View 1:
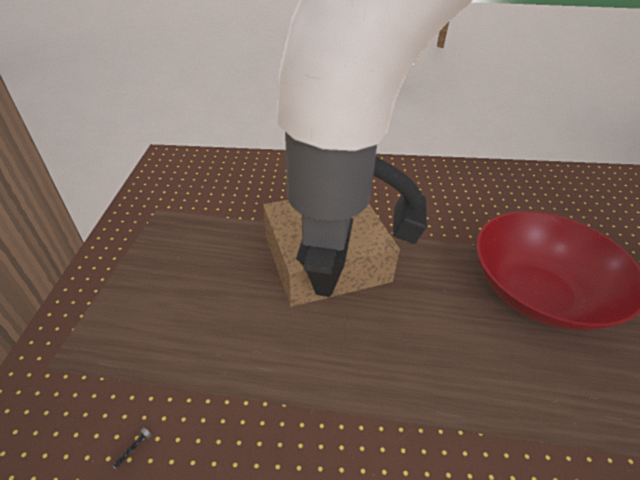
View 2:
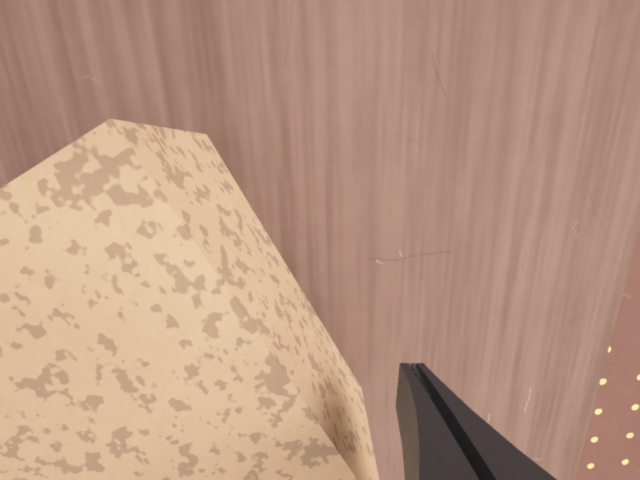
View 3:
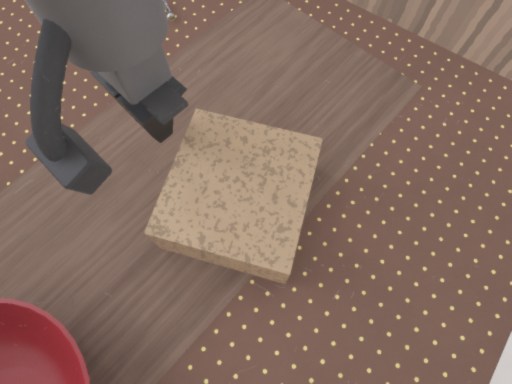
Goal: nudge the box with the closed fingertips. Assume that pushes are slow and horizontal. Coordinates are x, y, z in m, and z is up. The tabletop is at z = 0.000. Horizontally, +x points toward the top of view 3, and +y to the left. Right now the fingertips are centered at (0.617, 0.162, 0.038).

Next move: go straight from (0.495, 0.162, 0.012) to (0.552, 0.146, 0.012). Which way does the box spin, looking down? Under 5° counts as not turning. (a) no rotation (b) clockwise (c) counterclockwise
b
